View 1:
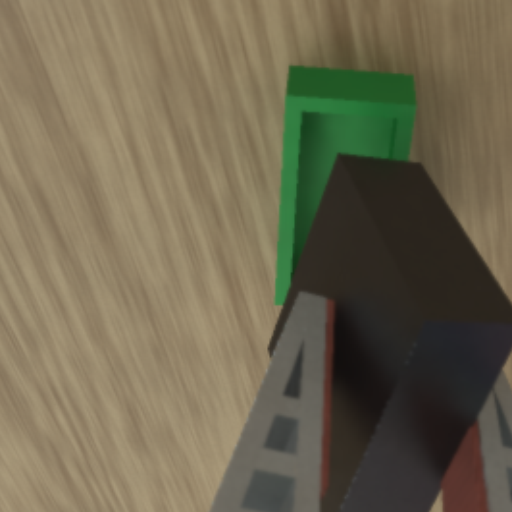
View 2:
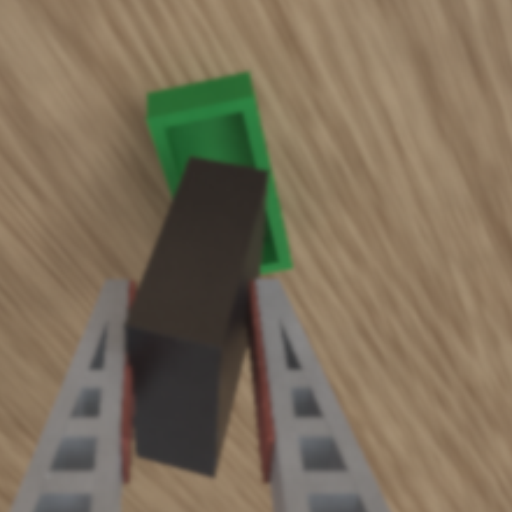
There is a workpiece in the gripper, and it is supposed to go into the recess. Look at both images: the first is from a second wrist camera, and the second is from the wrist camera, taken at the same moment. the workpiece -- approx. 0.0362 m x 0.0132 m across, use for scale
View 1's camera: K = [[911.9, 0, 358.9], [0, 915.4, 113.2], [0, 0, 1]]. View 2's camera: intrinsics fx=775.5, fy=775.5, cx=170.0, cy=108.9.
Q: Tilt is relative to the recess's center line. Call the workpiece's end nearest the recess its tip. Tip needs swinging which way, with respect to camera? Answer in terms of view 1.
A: Toward the camera.

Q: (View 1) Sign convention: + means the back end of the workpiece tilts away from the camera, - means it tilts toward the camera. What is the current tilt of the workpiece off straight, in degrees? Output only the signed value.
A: -2

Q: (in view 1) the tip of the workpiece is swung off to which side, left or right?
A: left

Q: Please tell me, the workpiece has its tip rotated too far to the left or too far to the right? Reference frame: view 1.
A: Too far to the left.

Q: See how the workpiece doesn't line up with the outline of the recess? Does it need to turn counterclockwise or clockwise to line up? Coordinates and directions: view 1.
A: counterclockwise
